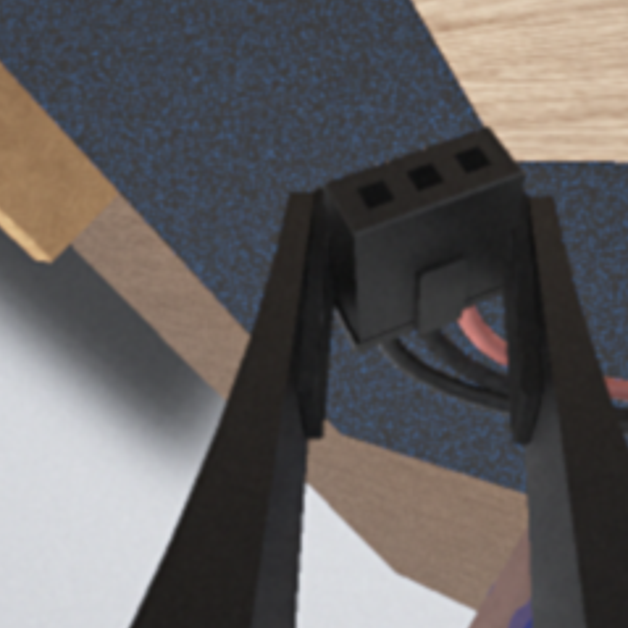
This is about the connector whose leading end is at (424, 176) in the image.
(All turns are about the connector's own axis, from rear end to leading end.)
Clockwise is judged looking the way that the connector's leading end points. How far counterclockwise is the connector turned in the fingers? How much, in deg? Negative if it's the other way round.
-27

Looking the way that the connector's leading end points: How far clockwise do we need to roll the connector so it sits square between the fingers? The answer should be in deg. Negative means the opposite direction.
-27

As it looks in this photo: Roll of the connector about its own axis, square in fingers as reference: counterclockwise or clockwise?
counterclockwise

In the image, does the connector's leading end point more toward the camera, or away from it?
toward
